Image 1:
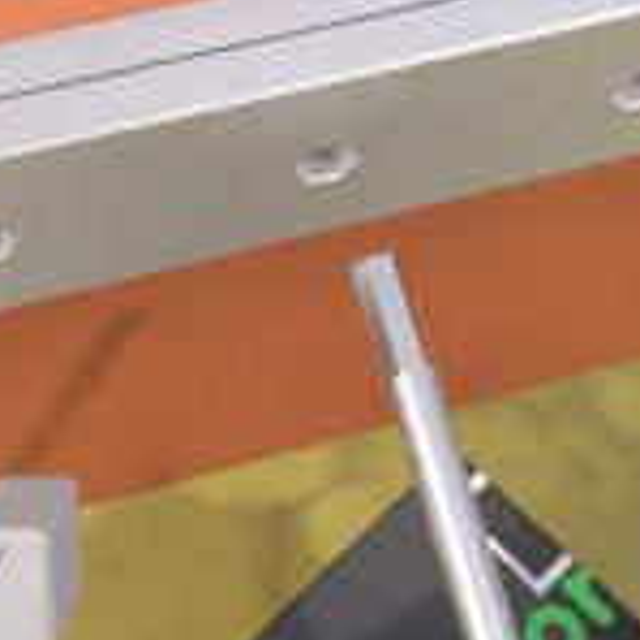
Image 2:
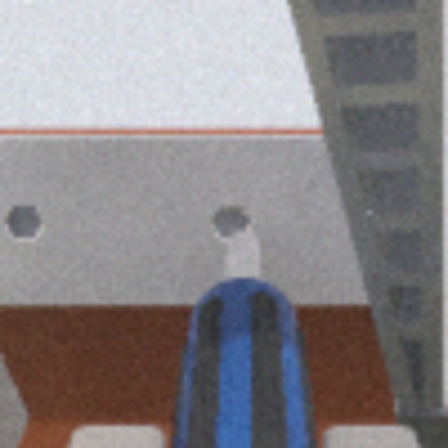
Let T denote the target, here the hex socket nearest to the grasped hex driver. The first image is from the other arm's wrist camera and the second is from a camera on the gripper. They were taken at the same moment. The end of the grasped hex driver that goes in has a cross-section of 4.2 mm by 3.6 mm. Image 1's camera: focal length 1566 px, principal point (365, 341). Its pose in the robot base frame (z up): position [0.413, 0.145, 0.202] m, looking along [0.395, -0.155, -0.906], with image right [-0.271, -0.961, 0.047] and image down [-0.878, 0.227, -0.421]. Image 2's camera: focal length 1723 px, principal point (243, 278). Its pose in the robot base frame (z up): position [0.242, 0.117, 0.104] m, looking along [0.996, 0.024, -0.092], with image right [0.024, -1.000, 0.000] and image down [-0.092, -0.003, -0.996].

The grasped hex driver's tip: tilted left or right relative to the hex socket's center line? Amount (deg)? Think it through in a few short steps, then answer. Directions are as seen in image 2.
Tip at (243, 243)
50 mm back along its center line: (243, 355)
If it were straight, that would be at (241, 278)
The difference has a component of 2.4 px right
At about 9.62 px/mm, that's 2.4 / 9.62 = 0.2 mm
Its tail end leans asin(0.2 / 50) = 0° that way
Answer: 0°
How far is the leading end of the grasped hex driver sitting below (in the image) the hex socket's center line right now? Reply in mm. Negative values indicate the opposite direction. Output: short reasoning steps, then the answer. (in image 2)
Tip at (243, 243), hex socket at (231, 223)
Gap along the axis ≈ 8.7 mm
Pushed straight in, it lands at (244, 239)
Its miss has a component of 15.9 px down in the image
Scale that way ≈ 7.27 px/mm
Offset = 15.9 / 7.27 = 2.2 mm
Answer: +2.2
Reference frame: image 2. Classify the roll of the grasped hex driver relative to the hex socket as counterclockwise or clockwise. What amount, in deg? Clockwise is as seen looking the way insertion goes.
Can't tell exactly from this view: somewhere between 5° clockwise and 29° counterclockwise. A closer look or another angle would help.
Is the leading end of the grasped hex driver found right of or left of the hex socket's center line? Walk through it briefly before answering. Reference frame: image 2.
Tip at (243, 243), hex socket at (231, 223)
Gap along the axis ≈ 8.7 mm
Pushed straight in, it lands at (244, 239)
Its miss has a component of 12.3 px right
Scale that way ≈ 7.28 px/mm
Offset = 12.3 / 7.28 = 1.7 mm
Answer: Right
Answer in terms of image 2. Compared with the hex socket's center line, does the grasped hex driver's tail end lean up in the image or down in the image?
Down
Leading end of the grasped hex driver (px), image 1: (375, 262)
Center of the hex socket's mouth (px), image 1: (326, 164)
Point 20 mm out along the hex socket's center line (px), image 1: (398, 379)
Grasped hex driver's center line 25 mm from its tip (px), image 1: (465, 557)
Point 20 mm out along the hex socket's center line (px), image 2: (229, 233)
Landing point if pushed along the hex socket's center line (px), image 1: (344, 173)
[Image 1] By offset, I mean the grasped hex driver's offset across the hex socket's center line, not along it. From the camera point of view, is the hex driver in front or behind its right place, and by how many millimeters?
Behind, 2.5 mm
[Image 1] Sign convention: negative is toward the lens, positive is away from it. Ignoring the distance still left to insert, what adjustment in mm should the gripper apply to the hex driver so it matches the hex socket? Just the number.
-2.5
